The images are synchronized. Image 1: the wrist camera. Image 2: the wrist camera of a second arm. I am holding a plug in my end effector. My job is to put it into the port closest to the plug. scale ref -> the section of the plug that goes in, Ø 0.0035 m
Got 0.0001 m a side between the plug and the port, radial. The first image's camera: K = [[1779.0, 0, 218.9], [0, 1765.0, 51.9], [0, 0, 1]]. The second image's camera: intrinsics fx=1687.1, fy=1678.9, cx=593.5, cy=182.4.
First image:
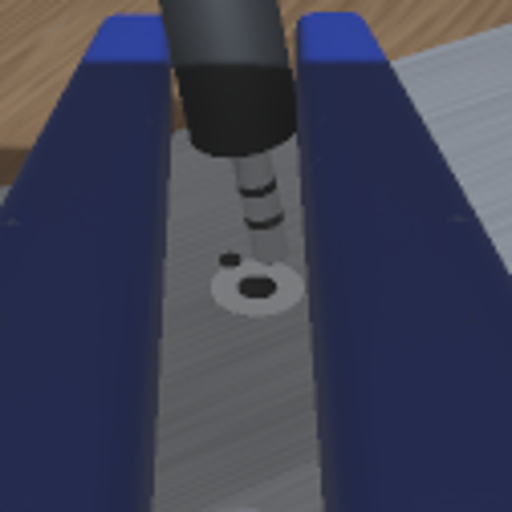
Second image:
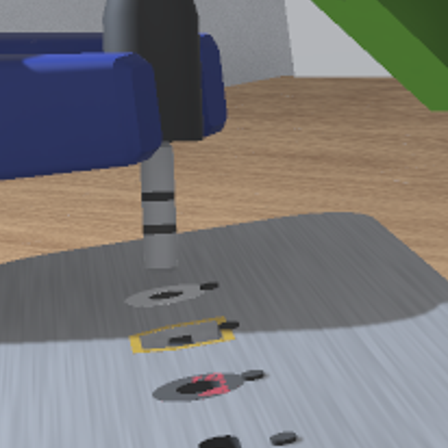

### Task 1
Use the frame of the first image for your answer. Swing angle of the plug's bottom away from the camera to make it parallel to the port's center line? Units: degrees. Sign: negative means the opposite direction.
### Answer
+1.3
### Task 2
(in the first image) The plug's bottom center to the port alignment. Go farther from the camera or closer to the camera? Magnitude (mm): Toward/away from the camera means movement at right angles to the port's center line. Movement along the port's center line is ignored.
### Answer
closer, 1 mm
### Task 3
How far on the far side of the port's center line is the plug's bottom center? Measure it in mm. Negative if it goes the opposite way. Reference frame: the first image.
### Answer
+1
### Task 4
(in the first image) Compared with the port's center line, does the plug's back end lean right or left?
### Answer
left
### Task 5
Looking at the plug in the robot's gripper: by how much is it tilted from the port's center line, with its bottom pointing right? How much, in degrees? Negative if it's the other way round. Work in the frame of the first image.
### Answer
+10.0
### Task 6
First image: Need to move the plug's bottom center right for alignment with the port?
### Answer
no
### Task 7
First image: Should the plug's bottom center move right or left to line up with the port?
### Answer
left
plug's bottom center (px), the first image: (272, 257)
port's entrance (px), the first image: (257, 287)
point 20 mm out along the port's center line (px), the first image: (256, 101)
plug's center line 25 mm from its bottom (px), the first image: (222, 18)
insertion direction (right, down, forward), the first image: [0.01, 0.87, 0.49]
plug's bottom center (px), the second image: (161, 272)
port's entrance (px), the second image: (166, 295)
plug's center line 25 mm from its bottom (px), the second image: (151, 39)
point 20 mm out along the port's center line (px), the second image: (138, 114)
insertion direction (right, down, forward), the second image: [0.10, 0.98, 0.18]
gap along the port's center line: 3 mm
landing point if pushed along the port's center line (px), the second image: (165, 298)
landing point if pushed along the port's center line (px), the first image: (272, 283)
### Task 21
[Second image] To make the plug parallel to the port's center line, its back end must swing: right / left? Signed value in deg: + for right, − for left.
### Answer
-6.1
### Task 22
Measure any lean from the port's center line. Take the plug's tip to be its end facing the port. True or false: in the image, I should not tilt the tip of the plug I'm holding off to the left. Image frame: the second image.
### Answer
True
